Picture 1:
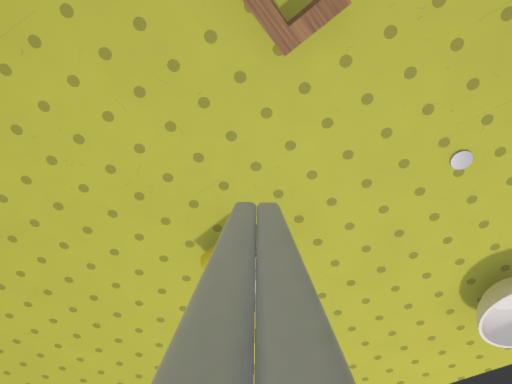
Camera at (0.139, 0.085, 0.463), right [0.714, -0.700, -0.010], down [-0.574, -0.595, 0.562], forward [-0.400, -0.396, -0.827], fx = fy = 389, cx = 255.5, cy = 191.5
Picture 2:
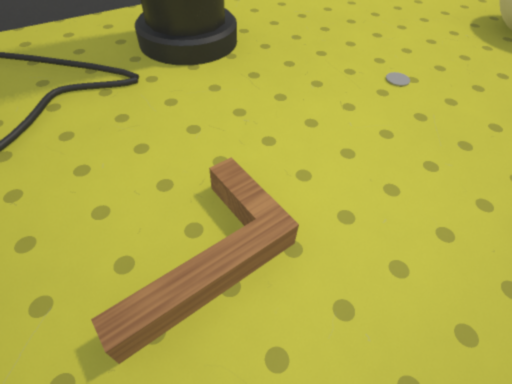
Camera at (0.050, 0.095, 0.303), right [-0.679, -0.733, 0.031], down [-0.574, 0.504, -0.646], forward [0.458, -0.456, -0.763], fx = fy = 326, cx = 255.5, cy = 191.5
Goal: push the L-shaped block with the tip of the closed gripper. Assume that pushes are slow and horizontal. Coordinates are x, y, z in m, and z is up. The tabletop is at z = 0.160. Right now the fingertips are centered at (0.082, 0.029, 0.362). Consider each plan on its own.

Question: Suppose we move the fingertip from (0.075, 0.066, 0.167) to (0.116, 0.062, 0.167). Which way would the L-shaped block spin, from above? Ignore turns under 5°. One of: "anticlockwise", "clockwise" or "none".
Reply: clockwise

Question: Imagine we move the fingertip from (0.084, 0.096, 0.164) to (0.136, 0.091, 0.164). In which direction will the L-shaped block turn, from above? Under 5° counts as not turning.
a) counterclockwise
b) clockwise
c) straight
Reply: b

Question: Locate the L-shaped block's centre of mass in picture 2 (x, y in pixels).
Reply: (220, 247)

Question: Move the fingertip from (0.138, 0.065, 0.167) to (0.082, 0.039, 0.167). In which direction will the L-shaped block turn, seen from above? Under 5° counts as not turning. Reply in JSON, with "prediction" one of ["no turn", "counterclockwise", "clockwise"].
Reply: {"prediction": "counterclockwise"}

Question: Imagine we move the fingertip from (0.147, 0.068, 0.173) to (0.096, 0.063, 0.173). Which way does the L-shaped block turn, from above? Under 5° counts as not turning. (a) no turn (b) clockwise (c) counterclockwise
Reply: c

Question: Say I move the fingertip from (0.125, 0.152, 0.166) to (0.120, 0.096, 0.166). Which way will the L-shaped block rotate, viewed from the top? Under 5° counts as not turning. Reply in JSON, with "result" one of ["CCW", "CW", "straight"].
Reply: {"result": "straight"}

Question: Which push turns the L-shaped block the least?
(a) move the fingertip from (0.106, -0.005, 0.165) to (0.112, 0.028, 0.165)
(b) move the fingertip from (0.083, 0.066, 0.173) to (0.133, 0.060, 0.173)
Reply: (a)

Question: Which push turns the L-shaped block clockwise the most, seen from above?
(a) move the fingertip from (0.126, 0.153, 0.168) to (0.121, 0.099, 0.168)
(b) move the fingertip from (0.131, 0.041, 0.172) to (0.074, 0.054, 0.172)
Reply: (b)

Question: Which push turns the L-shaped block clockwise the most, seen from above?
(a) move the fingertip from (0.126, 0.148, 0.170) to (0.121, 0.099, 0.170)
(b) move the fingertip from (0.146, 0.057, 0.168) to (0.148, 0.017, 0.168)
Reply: (b)

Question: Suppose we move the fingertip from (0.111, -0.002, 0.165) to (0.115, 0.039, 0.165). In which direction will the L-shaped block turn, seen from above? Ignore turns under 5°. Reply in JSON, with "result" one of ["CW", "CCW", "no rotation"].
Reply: {"result": "no rotation"}

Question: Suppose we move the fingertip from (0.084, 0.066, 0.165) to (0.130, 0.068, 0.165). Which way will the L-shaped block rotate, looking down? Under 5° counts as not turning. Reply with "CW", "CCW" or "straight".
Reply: CW
